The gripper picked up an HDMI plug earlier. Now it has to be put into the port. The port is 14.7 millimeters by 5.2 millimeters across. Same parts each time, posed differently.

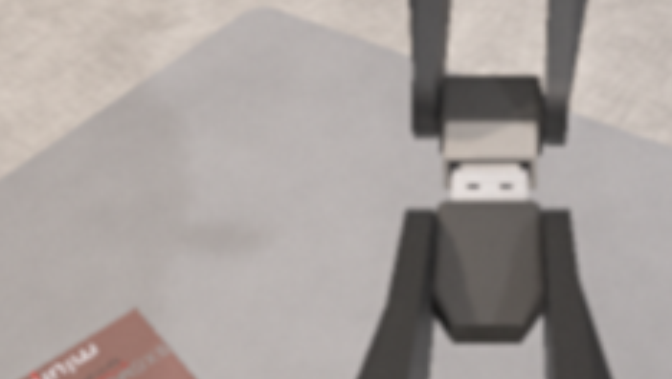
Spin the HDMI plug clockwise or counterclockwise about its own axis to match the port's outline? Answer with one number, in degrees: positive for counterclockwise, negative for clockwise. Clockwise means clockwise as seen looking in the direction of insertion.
0
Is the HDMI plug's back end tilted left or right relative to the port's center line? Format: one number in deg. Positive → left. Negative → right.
0
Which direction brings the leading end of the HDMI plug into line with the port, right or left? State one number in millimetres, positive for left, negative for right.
0.0
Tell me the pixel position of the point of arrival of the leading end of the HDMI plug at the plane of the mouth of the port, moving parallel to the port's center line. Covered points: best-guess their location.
[490, 173]
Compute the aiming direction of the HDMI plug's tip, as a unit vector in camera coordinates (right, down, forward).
[0.00, -0.57, 0.82]

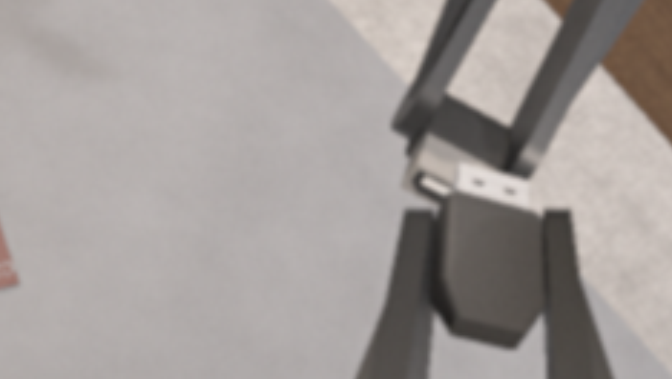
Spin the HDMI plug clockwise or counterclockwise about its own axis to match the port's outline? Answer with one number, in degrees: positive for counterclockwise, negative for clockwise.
-9
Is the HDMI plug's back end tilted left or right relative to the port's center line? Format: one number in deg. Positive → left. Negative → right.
-8
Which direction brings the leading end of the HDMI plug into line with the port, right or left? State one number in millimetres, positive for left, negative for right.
8.2
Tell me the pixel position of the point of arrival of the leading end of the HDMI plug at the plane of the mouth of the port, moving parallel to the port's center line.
[500, 134]
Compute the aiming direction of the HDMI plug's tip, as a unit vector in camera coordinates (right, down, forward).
[0.00, -0.57, 0.82]

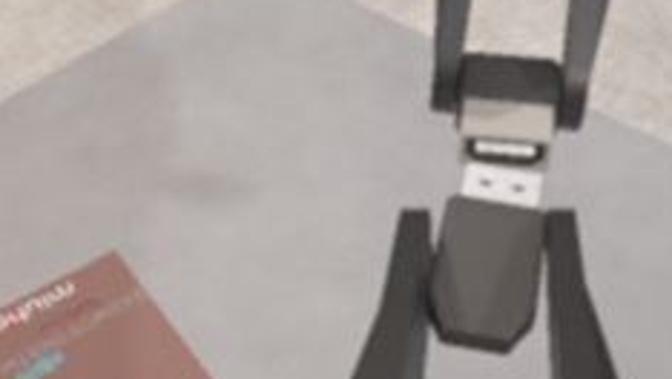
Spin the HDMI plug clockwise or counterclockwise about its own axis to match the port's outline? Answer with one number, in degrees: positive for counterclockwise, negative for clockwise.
1
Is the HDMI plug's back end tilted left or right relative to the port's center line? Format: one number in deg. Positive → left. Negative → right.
6
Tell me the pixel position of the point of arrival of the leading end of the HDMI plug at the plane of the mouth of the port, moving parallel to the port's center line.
[504, 153]
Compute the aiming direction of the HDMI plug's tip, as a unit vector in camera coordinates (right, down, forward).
[0.14, -0.64, 0.76]

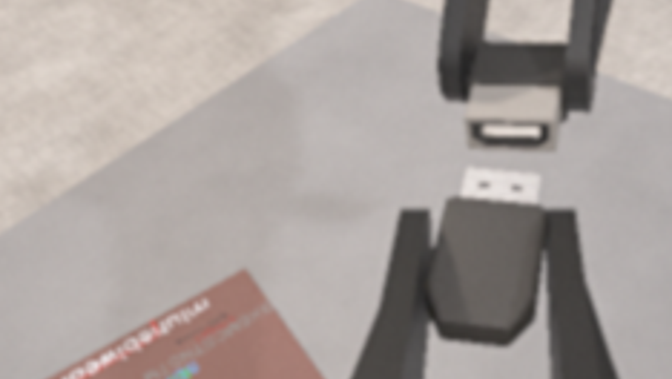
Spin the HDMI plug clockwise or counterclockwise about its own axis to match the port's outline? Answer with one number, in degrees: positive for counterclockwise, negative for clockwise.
5
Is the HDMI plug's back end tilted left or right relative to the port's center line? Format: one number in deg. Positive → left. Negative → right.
0
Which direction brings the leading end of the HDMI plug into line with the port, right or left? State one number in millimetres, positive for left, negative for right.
0.4
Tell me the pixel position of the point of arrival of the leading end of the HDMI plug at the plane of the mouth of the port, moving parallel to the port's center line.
[511, 140]
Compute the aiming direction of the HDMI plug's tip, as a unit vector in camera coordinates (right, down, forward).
[0.14, -0.57, 0.81]

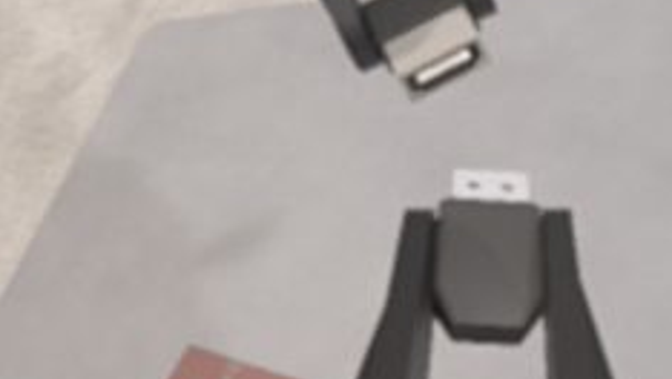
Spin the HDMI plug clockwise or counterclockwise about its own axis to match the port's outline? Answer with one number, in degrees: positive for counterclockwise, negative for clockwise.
24
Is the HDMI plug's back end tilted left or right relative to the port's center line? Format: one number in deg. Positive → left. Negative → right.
19
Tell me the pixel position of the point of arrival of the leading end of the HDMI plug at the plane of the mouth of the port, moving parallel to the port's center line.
[456, 109]
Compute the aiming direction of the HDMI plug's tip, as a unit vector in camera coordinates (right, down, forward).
[0.00, -0.57, 0.82]

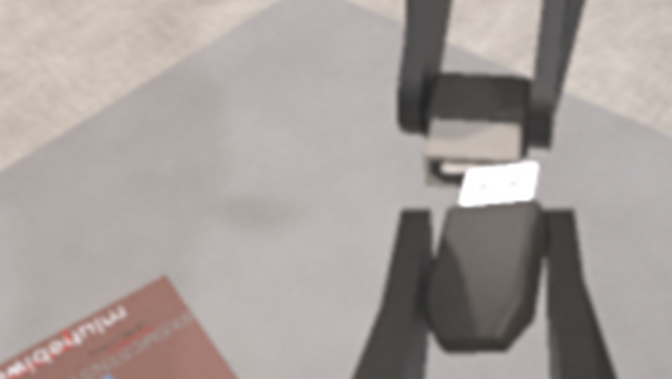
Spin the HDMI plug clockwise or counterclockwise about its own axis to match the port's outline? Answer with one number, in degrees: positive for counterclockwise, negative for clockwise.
-21
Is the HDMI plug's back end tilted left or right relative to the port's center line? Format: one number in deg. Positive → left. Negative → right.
4
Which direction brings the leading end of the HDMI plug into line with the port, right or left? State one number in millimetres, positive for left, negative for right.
6.9
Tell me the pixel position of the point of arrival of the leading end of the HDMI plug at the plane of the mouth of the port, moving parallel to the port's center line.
[507, 167]
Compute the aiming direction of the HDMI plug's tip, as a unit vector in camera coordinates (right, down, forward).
[0.17, -0.67, 0.72]
